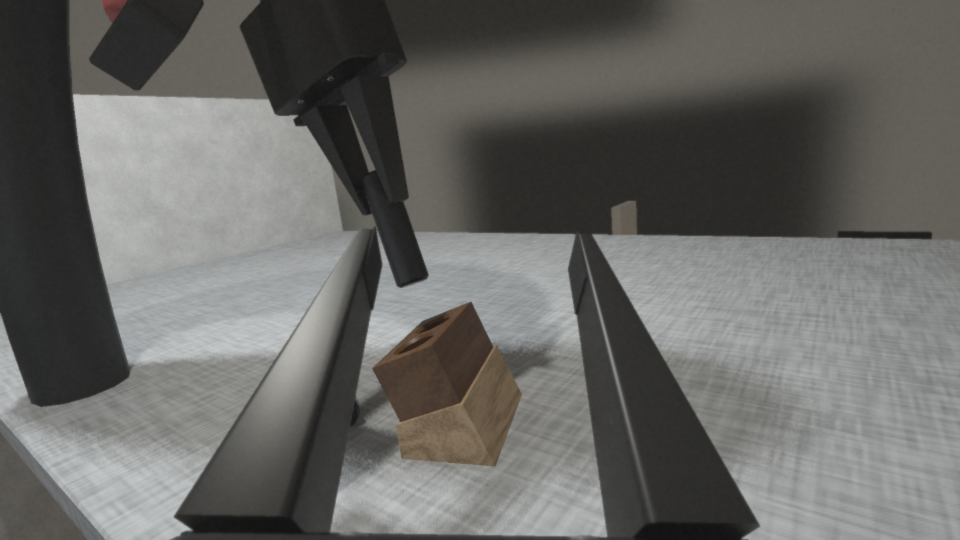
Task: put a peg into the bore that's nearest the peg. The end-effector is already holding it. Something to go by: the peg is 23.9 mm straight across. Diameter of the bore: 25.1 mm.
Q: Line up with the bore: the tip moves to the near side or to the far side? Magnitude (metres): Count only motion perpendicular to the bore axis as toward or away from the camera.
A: Hard to tell from this view: probably between 0.021 m to the near side and 0.005 m to the near side. I'd look again from closer, or from another side.
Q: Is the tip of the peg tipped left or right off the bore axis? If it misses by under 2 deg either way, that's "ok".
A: Left
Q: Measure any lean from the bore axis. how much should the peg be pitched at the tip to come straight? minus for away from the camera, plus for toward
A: -8°
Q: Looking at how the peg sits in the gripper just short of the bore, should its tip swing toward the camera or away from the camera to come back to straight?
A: Its tip should swing 8° away from the camera.
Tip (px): x=413, y=283
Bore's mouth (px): x=434, y=323
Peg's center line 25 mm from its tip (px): x=402, y=249
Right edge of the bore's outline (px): x=450, y=315
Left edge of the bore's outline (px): x=417, y=331
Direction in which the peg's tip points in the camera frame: [0.33, 0.94, -0.03]
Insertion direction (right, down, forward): [0.43, 0.89, 0.13]
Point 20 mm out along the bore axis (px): x=421, y=297
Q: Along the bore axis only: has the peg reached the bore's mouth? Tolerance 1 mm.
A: No
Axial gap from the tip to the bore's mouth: 0.030 m
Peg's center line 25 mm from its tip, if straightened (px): x=397, y=251
